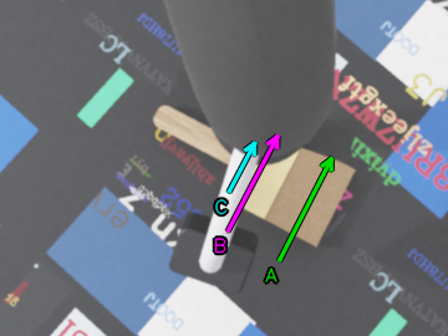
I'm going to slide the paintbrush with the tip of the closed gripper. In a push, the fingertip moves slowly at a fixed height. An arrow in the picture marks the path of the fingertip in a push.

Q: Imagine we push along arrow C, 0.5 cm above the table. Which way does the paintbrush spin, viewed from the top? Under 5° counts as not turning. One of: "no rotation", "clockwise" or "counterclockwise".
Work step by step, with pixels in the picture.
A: The push goes from (229, 191) to (254, 143).
In the picture, it goes mostly up.
The center of mass is at (266, 171).
The push's line passes left of the center of mass.
Pushing up, left of the center of mass, turns it clockwise.
Answer: clockwise
